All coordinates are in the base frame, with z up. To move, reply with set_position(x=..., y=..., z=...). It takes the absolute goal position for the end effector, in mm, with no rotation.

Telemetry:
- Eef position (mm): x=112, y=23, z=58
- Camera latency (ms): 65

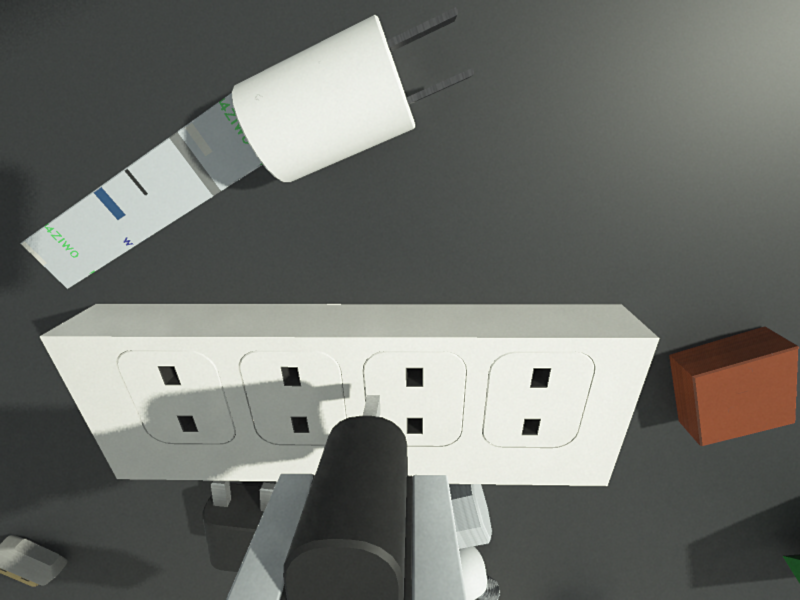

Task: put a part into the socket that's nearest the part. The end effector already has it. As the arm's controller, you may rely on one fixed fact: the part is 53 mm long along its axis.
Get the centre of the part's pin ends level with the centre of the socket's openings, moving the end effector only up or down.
set_position(x=112, y=23, z=47)
